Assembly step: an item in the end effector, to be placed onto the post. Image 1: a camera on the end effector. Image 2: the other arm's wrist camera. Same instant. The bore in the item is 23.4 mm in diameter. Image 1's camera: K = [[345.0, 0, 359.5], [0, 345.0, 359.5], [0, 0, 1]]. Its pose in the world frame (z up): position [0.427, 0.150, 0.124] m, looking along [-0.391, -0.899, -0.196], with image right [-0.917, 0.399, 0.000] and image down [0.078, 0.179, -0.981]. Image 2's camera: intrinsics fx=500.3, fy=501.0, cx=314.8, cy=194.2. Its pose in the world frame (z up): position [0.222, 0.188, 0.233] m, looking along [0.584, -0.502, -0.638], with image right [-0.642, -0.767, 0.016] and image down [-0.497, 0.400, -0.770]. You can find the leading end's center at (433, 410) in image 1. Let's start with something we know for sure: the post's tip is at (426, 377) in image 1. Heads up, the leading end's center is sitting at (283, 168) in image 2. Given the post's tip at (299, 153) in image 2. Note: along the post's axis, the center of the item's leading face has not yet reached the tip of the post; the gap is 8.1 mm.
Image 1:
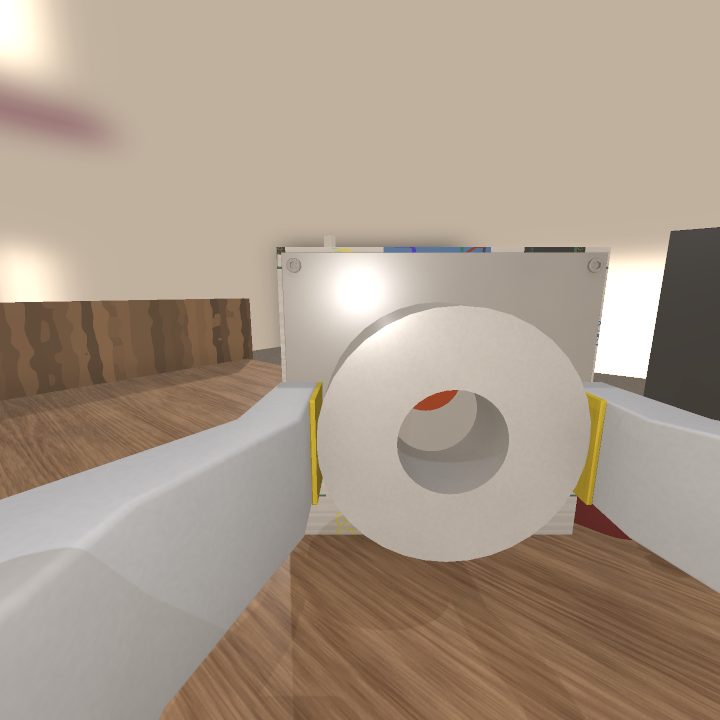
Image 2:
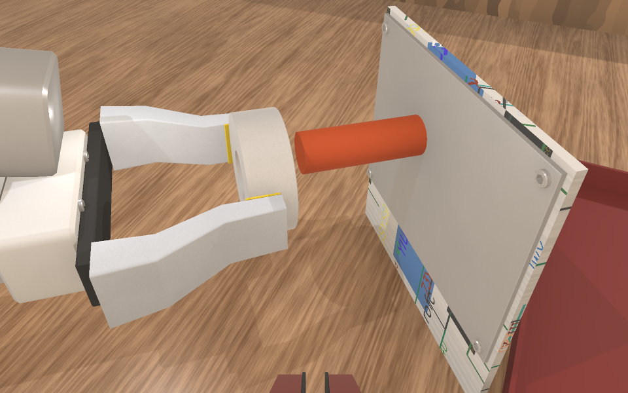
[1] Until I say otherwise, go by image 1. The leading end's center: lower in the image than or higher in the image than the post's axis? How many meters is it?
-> Lower, 0.0070 m
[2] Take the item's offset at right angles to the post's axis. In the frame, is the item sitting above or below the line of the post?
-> Below
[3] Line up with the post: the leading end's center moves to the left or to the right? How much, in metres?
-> Left, 0.0004 m
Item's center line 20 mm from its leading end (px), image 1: (452, 443)
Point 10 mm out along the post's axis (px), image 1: (434, 387)
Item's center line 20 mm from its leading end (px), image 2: (240, 175)
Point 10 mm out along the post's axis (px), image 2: (278, 156)
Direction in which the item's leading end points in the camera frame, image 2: [0.96, -0.17, 0.22]
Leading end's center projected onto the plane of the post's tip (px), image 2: (300, 165)
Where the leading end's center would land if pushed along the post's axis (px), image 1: (427, 401)
